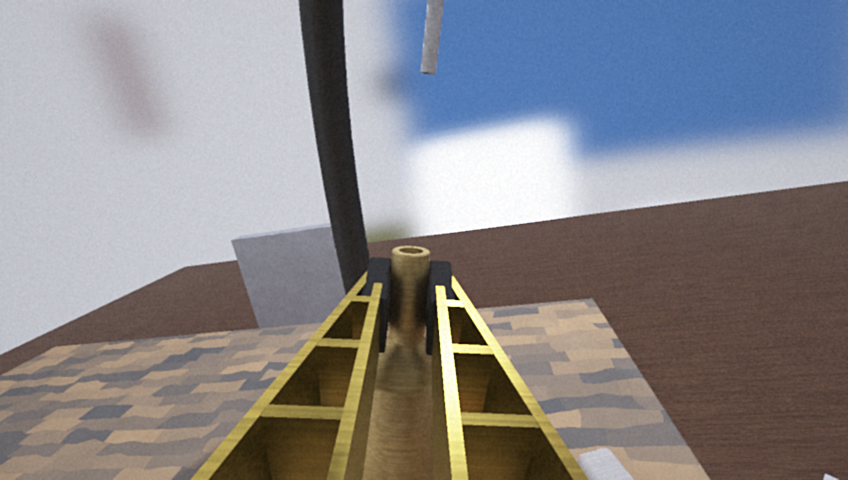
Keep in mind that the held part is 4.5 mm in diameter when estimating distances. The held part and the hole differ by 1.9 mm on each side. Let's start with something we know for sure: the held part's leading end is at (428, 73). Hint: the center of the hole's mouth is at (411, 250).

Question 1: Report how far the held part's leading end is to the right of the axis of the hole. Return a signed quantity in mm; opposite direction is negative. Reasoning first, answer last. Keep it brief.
Tip at (428, 73), hole at (411, 250)
Gap along the axis ≈ 54.1 mm
Pushed straight in, it lands at (417, 254)
Its miss has a component of 6.3 px right
Scale that way ≈ 3.07 px/mm
Offset = 6.3 / 3.07 = 2.1 mm
So: 2.1
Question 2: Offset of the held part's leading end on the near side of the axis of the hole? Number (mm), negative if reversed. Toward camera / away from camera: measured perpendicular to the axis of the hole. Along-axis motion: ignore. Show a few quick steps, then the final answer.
Tip at (428, 73), hole at (411, 250)
Gap along the axis ≈ 54.1 mm
Pushed straight in, it lands at (417, 254)
Its miss has a component of 3.3 px to the near side
Scale that way ≈ 0.78 px/mm
Offset = 3.3 / 0.78 = 4.2 mm
So: 4.2
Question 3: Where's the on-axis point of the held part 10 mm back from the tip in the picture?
(432, 34)
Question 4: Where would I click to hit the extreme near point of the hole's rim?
(410, 253)
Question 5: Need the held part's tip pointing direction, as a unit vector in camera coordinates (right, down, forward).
[-0.11, 0.95, 0.28]
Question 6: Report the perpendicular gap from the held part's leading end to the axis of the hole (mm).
4.7 mm
